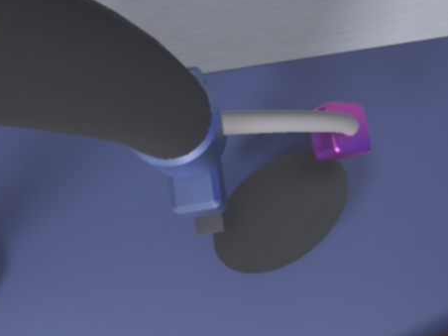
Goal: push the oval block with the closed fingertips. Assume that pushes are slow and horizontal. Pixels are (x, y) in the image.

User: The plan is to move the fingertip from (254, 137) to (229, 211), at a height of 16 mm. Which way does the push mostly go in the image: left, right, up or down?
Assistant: down

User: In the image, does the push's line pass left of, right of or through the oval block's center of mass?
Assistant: Left of it

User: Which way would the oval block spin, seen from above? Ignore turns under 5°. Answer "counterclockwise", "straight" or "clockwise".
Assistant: counterclockwise
